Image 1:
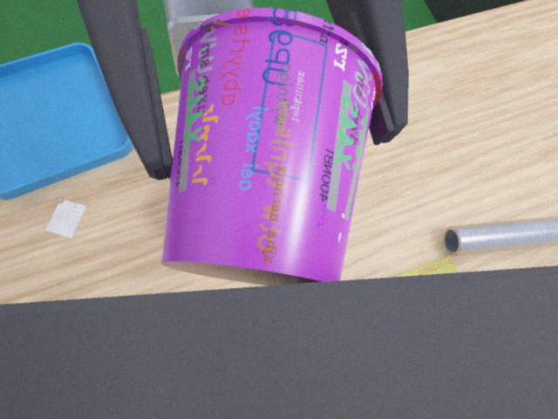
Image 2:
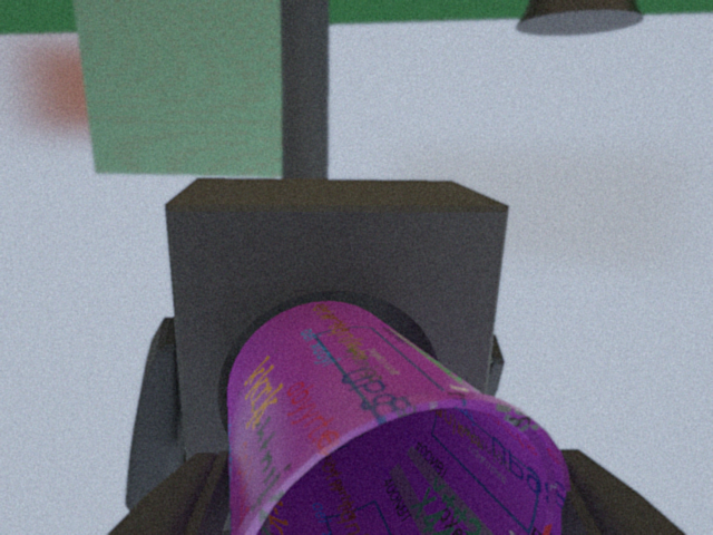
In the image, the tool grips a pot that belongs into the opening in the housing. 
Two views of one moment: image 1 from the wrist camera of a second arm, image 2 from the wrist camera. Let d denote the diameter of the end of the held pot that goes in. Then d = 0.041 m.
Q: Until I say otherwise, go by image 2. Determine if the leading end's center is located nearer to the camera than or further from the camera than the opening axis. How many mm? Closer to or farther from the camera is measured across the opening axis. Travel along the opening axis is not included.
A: 6 mm nearer
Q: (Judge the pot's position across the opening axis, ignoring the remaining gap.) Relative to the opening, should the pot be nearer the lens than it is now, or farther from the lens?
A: Farther
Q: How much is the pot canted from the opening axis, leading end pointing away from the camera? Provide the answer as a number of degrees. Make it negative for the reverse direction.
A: -2
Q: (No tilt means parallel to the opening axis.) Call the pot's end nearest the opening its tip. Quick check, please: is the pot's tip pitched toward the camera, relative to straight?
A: Yes
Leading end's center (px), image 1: [250, 277]
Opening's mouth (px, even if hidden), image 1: [270, 294]
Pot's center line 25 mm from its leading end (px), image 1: [265, 177]
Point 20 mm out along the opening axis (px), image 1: [264, 205]
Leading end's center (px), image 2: [318, 383]
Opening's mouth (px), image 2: [332, 395]
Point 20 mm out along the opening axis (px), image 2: [341, 447]
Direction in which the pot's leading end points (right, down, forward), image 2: [-0.33, -0.29, 0.90]
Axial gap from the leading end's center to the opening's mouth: 4 mm
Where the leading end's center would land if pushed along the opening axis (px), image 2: [317, 374]
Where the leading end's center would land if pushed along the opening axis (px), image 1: [251, 296]
